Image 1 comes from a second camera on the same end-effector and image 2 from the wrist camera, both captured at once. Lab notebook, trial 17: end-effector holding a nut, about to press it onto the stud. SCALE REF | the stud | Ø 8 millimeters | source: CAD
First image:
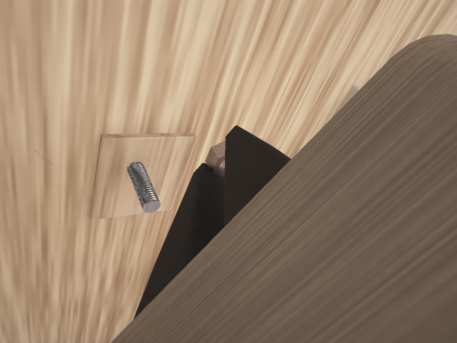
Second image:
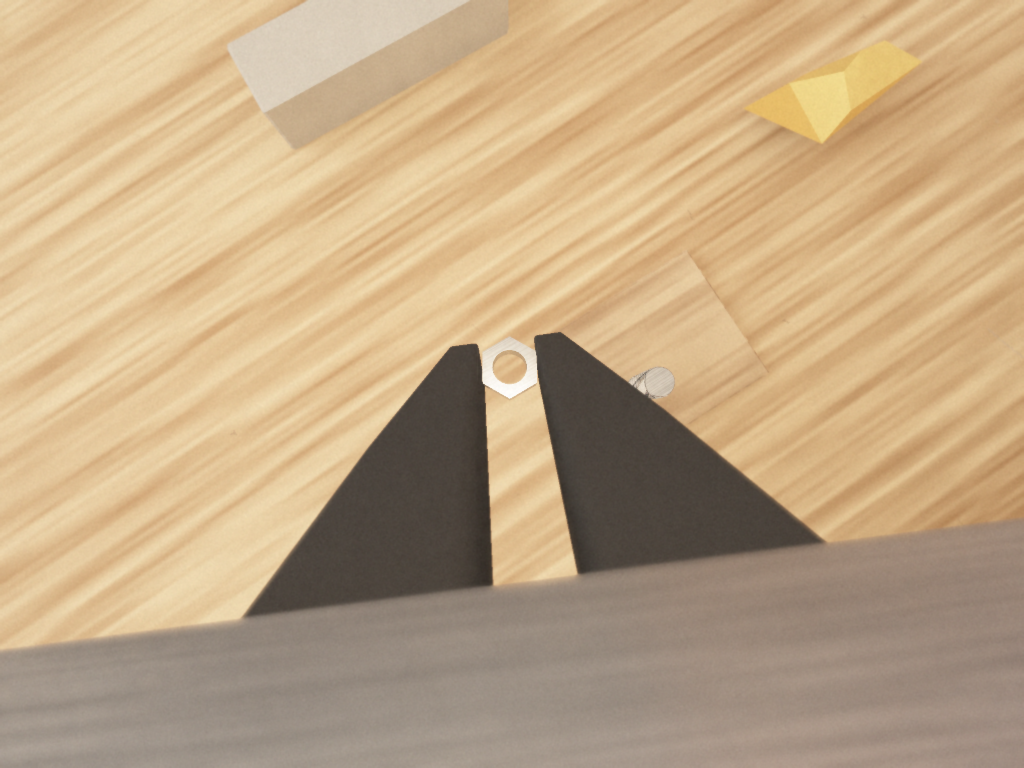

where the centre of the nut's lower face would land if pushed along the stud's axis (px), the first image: (219, 150)
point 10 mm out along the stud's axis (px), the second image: (670, 378)
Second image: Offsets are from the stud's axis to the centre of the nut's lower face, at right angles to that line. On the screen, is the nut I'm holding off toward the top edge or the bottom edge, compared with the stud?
top
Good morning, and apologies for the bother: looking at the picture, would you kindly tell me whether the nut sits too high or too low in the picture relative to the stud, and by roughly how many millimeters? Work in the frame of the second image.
Too high, by 2.6 mm
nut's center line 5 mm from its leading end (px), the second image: (509, 368)
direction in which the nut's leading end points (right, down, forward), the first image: [-0.45, -0.69, 0.56]
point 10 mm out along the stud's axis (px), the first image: (159, 225)
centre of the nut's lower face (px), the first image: (221, 153)
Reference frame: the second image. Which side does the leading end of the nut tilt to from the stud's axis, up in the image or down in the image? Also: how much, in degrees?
2° down
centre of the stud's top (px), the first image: (152, 207)
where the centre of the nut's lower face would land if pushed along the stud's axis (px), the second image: (509, 371)
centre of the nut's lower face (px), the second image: (509, 370)
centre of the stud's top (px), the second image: (659, 381)
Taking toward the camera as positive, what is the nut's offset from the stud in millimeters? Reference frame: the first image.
12.8 mm
